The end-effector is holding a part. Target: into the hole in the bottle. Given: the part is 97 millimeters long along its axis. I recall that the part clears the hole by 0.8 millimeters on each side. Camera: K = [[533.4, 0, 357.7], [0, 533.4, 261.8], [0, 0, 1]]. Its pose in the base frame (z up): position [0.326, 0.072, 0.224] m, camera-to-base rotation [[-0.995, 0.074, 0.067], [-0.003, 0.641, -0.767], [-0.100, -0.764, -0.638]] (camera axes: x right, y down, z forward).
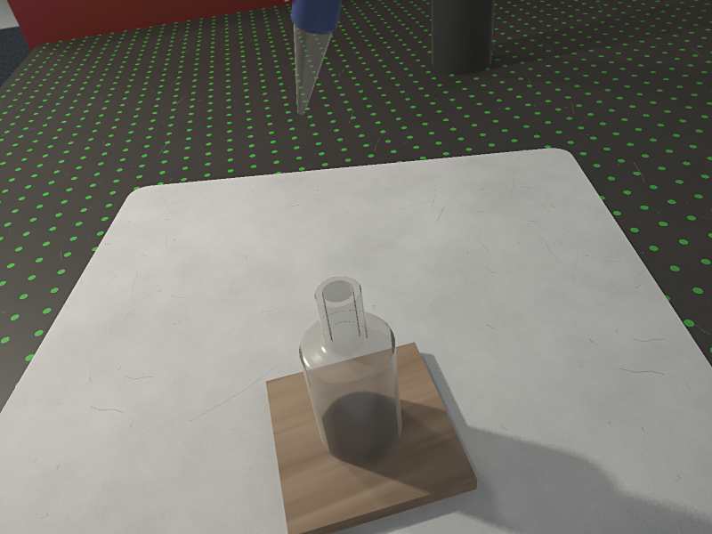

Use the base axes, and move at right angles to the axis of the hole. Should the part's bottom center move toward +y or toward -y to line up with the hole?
-y

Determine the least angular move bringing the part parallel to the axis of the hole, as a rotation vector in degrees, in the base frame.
[4, 17, 0]

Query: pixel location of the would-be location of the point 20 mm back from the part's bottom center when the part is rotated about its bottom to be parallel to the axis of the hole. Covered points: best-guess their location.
[286, 32]

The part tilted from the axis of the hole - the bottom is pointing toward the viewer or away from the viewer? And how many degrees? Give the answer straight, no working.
away, 7°

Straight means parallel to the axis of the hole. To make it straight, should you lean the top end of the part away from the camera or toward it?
away

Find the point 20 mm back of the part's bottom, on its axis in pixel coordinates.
[312, 36]

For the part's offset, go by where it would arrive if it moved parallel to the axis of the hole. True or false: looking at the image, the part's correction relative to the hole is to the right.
True

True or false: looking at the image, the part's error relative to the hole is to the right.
False

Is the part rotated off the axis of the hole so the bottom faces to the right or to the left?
left

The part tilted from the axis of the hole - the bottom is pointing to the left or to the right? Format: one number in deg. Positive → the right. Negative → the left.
-17

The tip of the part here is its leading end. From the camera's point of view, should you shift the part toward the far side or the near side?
The far side

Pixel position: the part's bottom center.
[300, 112]

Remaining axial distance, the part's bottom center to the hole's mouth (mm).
66.2 mm

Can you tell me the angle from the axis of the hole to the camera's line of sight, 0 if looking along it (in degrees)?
48°

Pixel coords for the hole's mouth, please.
[337, 291]

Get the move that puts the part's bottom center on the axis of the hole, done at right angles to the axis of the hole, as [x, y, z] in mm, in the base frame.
[-1.2, -3.0, 0.0]

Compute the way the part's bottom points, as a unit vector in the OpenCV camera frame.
[-0.20, 0.70, 0.68]
